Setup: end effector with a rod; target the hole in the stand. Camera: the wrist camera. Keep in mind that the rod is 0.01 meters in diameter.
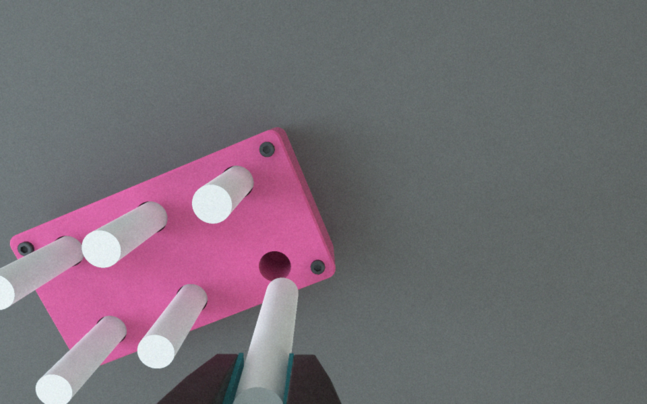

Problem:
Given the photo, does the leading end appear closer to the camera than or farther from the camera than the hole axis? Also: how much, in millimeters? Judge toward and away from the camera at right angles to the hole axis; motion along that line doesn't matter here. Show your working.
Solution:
Leading end at (282, 292), hole at (274, 266)
Gap along the axis ≈ 13.7 mm
Pushed straight in, it lands at (285, 276)
Its miss has a component of 7.4 px farther from the camera
Scale that way ≈ 2.76 px/mm
Offset = 7.4 / 2.76 = 2.7 mm
=> farther, 2.7 mm

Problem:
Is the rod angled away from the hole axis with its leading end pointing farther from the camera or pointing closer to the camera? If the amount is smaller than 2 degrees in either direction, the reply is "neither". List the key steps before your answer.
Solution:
If it were straight, the rod would be seen about 24° from end-on
It's seen about 24° from end-on
Its rear end leans 24 - 24 = 0°
=> neither
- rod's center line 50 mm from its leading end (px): (261, 392)
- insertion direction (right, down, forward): [0.00, -0.21, 0.98]
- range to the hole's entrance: 15.4 cm
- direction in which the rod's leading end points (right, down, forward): [0.00, -0.21, 0.98]
